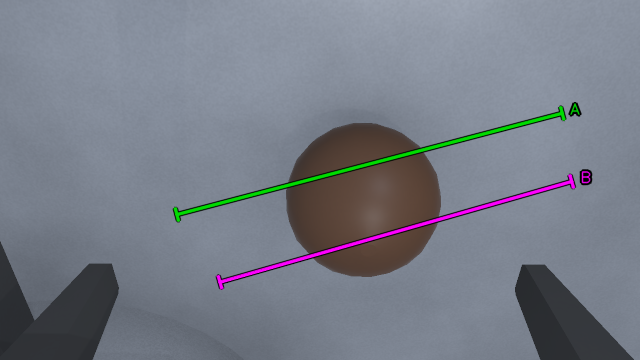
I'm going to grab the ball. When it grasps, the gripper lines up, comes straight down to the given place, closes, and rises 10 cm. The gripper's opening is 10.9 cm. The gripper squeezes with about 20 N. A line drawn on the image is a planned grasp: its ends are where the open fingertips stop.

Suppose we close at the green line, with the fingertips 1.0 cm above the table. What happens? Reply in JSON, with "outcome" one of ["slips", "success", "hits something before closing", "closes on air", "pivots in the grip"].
{"outcome": "success"}
